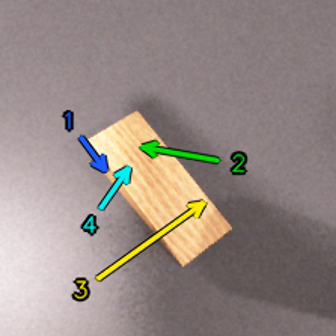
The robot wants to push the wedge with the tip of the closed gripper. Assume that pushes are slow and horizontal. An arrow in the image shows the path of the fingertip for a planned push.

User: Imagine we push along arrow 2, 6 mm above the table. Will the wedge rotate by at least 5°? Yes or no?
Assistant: Yes
